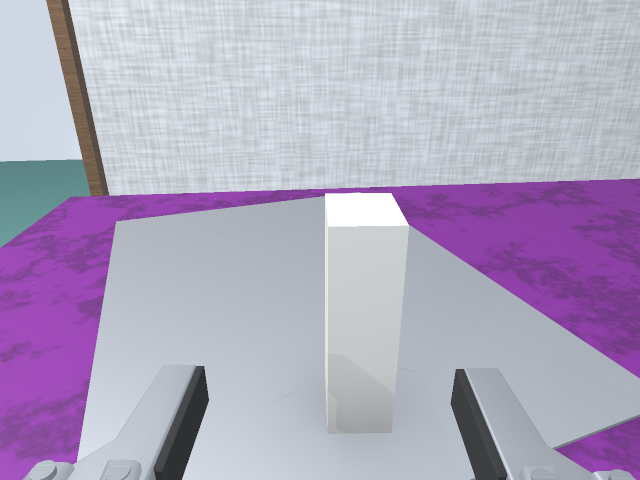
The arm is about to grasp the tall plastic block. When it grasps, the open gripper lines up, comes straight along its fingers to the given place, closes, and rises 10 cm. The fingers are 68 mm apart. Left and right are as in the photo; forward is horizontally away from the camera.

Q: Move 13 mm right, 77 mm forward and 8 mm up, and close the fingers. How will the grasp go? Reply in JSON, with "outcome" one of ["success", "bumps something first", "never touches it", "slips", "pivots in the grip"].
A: {"outcome": "success"}

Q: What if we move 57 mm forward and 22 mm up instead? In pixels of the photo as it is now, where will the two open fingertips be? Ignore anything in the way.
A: (236, 230) and (416, 231)

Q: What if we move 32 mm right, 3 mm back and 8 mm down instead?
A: (323, 413) and (568, 416)

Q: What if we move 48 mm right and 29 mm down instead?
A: (373, 455) and (599, 458)

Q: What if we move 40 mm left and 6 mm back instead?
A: (53, 399) and (308, 402)

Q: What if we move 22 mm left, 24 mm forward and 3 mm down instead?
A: (158, 337) and (362, 339)

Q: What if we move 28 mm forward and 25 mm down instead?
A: (233, 383) and (422, 385)

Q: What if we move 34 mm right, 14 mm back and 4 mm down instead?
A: (328, 433) and (599, 437)

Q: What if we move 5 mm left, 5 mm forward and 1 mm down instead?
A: (193, 373) and (428, 375)
